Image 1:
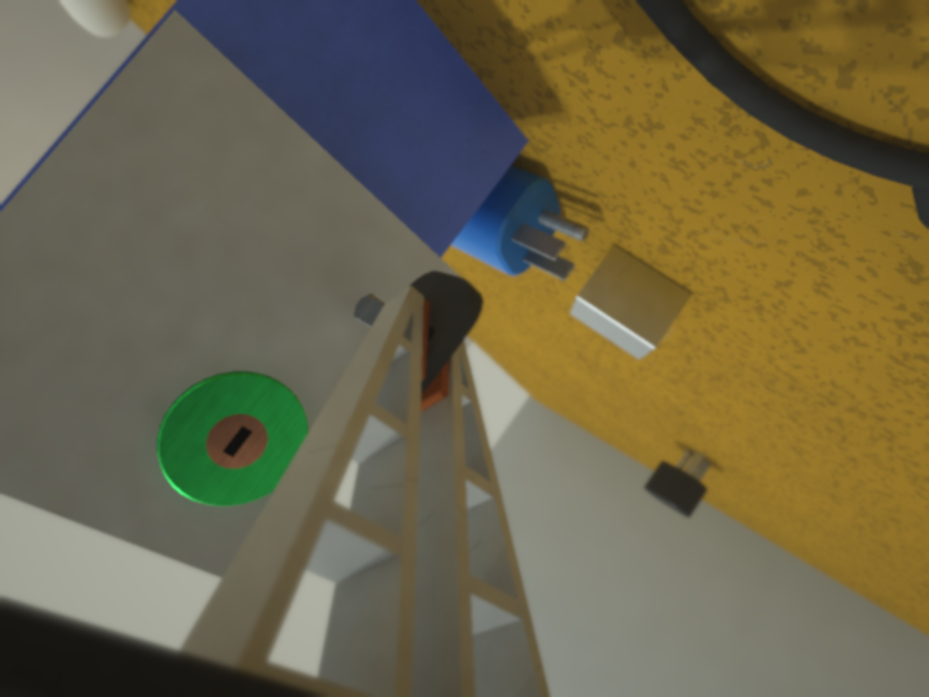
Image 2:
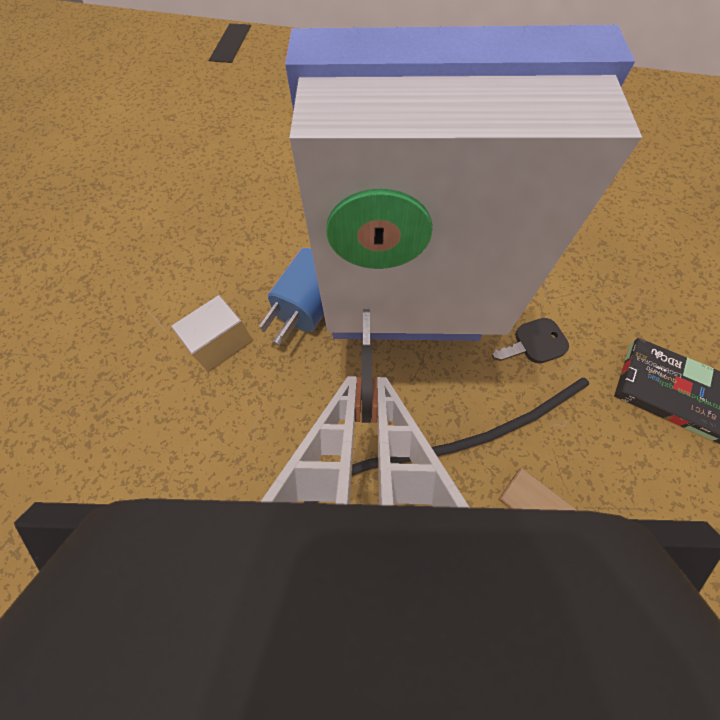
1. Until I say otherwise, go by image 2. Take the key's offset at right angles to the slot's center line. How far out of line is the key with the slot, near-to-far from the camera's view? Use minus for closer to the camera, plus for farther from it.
+40.5 mm

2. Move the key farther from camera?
No

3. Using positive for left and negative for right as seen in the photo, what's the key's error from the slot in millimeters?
+3.8 mm

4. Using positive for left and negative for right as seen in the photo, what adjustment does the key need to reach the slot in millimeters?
-3.8 mm

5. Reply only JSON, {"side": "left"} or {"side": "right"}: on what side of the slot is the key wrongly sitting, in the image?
{"side": "left"}
